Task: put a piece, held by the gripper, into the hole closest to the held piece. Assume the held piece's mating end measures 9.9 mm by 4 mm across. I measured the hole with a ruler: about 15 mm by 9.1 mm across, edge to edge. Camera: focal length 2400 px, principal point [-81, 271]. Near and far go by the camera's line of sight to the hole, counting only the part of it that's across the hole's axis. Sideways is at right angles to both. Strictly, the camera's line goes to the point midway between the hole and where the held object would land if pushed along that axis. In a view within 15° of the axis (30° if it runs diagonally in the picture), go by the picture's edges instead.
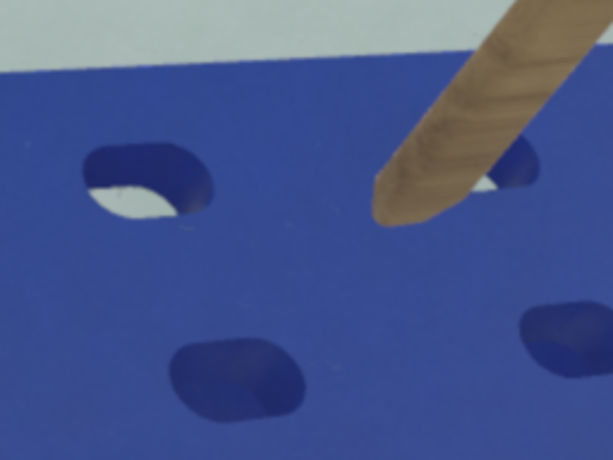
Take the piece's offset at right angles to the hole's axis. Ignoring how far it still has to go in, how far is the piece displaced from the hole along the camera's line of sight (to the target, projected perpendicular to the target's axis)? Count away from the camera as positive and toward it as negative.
+3 mm
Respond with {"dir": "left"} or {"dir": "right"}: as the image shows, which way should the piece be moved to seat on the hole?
{"dir": "left"}
